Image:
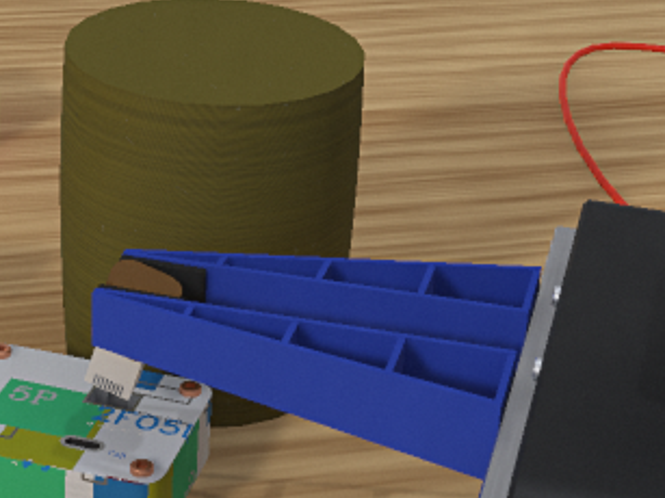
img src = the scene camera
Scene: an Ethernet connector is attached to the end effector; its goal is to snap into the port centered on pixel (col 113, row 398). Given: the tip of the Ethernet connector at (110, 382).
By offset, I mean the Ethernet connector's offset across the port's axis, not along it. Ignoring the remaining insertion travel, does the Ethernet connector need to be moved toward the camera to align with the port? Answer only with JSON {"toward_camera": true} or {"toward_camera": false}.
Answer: {"toward_camera": false}
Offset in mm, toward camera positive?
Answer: 9.3 mm
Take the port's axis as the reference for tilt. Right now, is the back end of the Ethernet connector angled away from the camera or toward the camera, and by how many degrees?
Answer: Toward the camera, 15 degrees
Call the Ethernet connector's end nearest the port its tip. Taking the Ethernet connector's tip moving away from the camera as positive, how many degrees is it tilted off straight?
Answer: 15°
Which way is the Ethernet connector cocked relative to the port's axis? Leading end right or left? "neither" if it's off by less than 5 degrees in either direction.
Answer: Left
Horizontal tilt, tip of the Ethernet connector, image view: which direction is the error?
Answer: Left
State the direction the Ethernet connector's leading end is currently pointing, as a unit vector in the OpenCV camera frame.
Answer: [-0.29, 0.74, 0.61]
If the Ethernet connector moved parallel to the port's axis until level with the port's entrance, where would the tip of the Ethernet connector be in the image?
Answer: (109, 419)
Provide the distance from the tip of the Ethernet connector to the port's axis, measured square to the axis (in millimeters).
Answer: 9.4 mm
